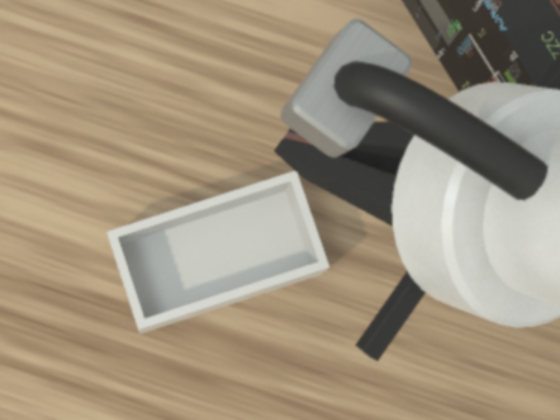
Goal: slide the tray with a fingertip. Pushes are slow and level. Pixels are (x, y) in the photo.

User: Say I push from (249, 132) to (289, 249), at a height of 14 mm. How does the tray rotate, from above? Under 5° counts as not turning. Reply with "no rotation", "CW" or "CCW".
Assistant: CW
